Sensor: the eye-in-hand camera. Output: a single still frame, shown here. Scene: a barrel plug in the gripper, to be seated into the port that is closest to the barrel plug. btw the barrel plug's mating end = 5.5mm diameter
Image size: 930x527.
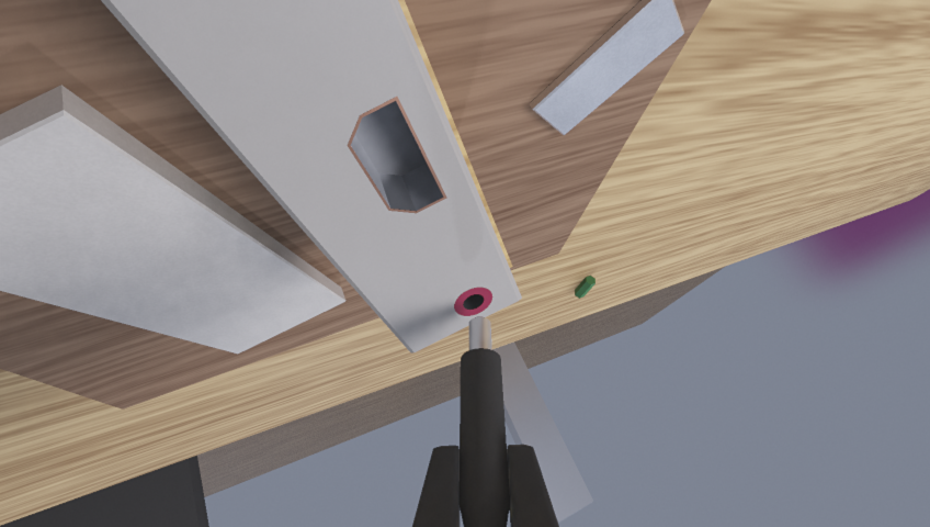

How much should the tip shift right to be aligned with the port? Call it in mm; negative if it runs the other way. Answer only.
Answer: +0.6
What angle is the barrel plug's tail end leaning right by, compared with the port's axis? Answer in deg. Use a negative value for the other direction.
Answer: -18.0
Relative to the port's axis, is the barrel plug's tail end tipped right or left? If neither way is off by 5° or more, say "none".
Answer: Left
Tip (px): (479, 321)
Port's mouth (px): (473, 301)
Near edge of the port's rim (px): (470, 295)
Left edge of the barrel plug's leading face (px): (472, 322)
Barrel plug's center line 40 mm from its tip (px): (484, 495)
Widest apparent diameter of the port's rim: 22 px
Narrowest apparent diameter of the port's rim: 14 px
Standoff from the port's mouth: 6.5 mm
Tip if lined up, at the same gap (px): (481, 320)
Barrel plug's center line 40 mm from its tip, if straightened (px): (550, 480)
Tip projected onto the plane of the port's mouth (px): (471, 302)
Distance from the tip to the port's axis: 0.6 mm
